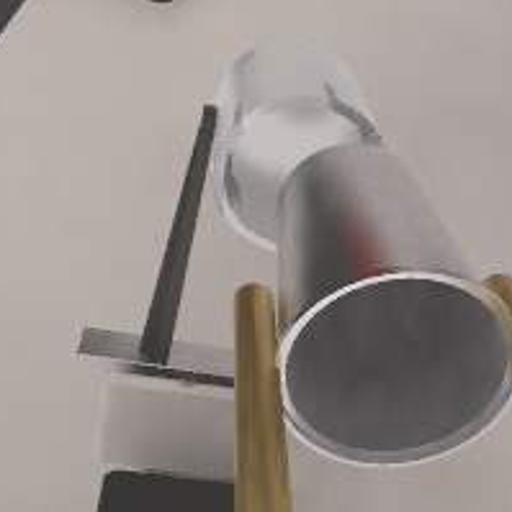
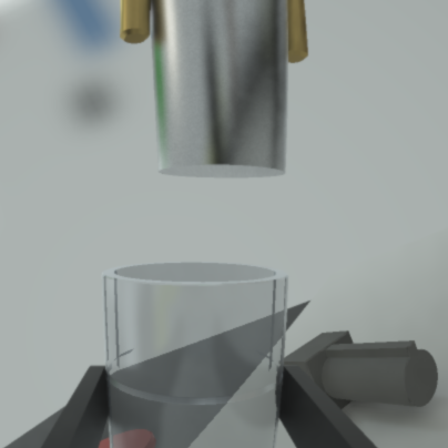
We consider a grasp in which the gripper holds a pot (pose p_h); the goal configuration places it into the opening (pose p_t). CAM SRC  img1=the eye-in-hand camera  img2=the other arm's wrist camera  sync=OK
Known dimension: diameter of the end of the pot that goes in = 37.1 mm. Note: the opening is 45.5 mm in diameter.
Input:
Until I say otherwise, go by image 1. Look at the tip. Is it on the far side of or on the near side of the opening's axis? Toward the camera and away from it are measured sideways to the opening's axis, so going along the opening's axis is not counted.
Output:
near side

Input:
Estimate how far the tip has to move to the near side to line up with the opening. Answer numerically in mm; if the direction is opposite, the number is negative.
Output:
-2.3

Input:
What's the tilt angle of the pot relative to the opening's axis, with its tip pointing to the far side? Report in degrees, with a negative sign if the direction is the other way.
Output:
0

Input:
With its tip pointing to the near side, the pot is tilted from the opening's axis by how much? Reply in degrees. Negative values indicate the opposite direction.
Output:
0

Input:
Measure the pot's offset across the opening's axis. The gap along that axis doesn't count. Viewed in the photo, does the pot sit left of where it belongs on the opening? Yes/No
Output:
No
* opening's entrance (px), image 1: (301, 179)
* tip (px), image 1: (347, 209)
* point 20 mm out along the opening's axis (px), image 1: (307, 211)
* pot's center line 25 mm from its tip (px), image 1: (363, 260)
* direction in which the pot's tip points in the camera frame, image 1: [-0.03, -0.50, 0.86]
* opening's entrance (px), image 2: (195, 270)
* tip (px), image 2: (222, 172)
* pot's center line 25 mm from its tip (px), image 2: (221, 91)
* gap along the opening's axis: 28.4 mm
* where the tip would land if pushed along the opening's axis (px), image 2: (221, 267)
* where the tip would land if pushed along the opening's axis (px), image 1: (334, 164)
